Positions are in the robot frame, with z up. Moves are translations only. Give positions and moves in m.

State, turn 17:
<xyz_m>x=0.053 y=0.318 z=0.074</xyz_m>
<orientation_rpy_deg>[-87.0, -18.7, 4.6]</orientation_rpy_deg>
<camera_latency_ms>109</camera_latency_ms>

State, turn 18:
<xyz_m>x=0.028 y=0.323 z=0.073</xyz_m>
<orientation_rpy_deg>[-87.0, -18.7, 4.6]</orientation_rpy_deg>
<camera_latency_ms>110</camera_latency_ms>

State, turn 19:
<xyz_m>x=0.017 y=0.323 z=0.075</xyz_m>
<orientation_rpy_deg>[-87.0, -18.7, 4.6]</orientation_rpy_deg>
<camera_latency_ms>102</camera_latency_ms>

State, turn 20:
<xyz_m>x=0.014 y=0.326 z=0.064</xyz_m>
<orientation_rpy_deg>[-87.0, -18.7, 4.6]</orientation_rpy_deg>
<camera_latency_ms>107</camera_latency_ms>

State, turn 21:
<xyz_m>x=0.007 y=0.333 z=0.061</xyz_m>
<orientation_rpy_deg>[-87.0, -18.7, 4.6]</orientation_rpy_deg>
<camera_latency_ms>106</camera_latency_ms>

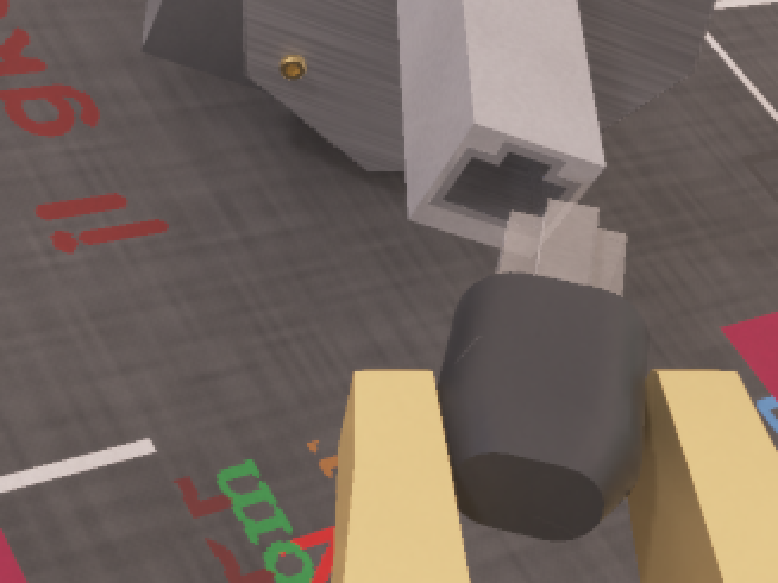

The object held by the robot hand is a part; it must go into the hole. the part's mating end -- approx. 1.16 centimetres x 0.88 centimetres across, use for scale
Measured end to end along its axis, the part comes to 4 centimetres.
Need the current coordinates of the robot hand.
x=0.007 y=0.333 z=0.061
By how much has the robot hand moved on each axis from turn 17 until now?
x=-0.046 y=0.015 z=-0.013
